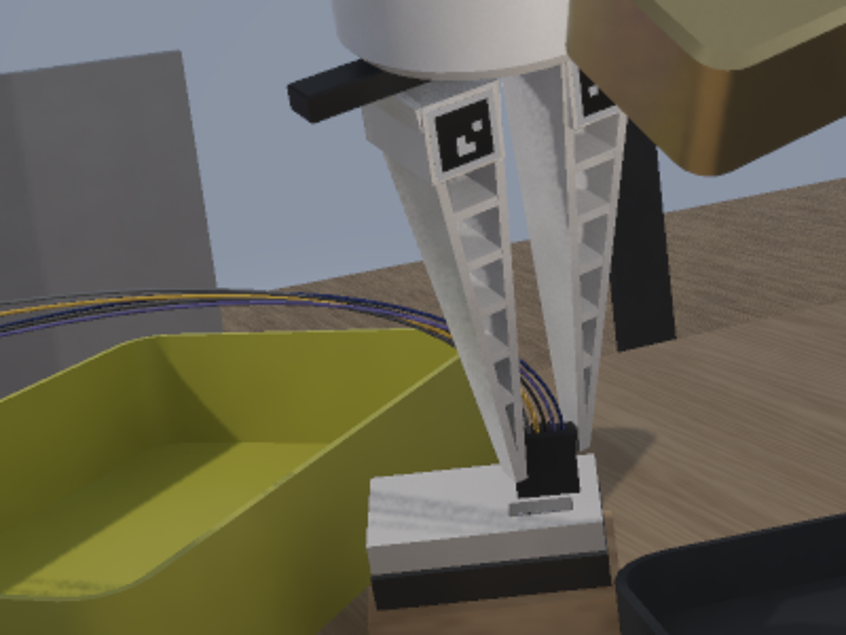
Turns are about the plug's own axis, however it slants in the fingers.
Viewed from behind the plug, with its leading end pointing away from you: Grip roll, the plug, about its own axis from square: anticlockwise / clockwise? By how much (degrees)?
31° clockwise
